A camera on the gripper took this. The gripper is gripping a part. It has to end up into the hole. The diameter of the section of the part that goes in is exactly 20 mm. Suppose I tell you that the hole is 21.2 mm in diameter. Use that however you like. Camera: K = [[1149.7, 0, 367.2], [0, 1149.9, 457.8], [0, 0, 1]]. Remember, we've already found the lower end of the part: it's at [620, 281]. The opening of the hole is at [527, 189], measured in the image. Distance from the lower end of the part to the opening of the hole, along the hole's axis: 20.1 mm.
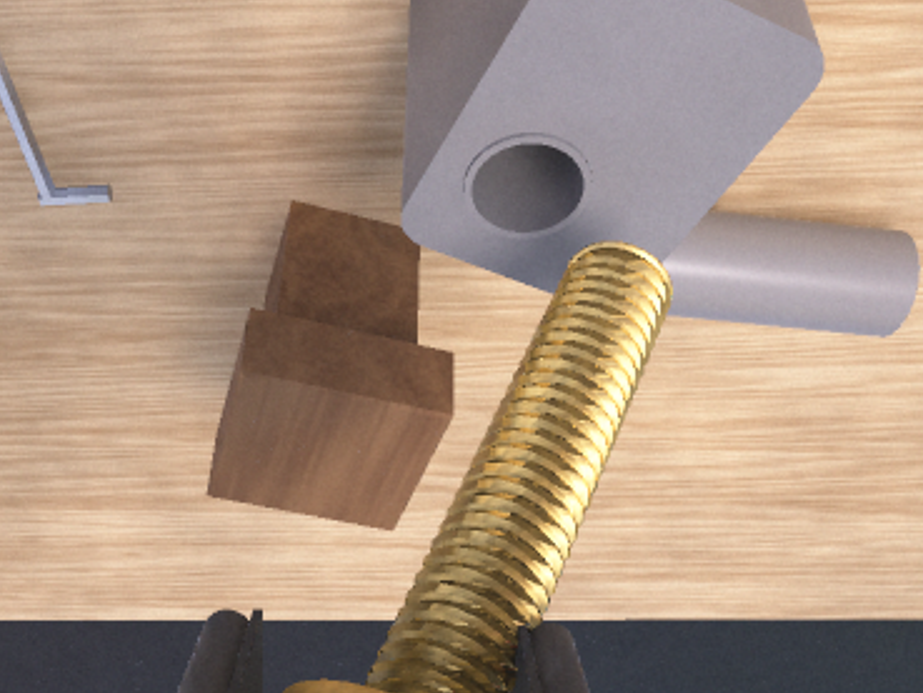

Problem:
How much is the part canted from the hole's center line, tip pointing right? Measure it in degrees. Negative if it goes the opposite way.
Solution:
21
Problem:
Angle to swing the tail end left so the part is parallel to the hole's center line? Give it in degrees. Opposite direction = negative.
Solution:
-21
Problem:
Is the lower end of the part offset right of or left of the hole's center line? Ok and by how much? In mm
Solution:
Right, 15.3 mm
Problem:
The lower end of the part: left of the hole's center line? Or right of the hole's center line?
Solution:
Right
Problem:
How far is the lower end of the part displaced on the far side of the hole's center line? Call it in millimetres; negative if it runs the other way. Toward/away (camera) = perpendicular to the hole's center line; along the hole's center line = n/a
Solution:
7.4
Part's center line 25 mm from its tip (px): [578, 376]
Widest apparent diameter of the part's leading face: 100 px
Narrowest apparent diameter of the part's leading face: 74 px
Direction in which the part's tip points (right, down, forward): [0.41, -0.73, 0.55]
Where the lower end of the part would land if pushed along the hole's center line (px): [611, 208]
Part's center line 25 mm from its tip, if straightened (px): [633, 384]
